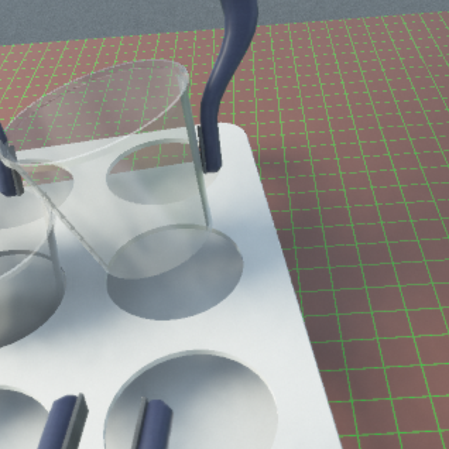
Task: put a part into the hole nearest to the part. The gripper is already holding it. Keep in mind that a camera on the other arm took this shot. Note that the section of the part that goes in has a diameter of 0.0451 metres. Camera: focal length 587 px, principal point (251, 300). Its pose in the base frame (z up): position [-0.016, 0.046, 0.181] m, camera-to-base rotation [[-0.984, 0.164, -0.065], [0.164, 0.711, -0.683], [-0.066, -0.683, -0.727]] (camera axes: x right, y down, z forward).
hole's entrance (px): (174, 268)
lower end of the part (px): (155, 237)
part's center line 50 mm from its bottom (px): (97, 118)
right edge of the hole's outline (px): (241, 253)
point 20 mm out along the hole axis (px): (165, 228)
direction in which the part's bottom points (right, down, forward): [0.27, 0.70, 0.66]
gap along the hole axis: 13.6 mm
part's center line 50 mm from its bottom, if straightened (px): (126, 117)
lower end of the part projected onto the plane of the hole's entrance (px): (162, 264)

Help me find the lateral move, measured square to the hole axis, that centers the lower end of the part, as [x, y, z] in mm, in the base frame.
[-4.6, 3.5, 0.0]

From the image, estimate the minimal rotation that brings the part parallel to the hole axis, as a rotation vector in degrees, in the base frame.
[-5, -11, 0]

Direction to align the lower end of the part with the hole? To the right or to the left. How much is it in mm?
right, 4.3 mm

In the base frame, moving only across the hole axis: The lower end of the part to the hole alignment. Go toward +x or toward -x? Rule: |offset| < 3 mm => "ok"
-x

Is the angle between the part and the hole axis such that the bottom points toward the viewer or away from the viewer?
toward

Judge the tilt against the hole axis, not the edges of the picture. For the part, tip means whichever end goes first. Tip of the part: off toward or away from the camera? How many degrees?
Toward, 6°

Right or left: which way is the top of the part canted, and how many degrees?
Left, 11 degrees

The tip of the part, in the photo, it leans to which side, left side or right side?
right

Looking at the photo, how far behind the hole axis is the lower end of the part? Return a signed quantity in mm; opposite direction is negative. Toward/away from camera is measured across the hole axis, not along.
+3.9

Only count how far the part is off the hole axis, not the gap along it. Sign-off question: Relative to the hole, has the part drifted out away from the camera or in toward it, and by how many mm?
Out away from the camera, 3.9 mm
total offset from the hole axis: 5.8 mm
